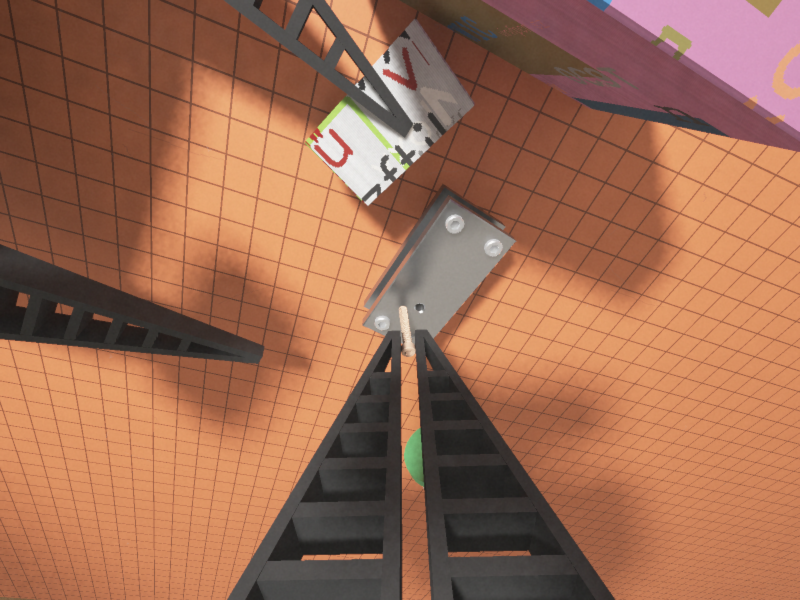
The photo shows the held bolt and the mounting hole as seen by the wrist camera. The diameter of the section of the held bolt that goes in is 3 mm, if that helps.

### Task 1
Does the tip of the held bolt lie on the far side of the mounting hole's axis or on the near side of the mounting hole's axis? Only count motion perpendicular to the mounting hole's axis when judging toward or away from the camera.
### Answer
near side
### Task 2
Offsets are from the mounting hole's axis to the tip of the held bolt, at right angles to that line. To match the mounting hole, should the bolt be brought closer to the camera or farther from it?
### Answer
Farther
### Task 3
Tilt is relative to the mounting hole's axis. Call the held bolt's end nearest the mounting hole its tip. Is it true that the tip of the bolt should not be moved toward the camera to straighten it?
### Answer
Yes
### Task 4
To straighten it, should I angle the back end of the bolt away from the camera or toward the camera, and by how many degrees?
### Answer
Toward the camera, 8 degrees
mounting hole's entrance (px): (419, 308)
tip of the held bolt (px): (402, 308)
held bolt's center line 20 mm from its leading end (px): (408, 351)
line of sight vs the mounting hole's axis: 35°
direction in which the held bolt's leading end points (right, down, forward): [-0.09, -0.65, 0.76]
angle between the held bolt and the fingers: 15°
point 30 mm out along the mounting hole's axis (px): (428, 366)
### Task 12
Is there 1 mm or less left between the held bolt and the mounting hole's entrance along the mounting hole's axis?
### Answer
yes
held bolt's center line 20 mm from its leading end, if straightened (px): (405, 345)
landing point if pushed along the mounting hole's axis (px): (402, 308)
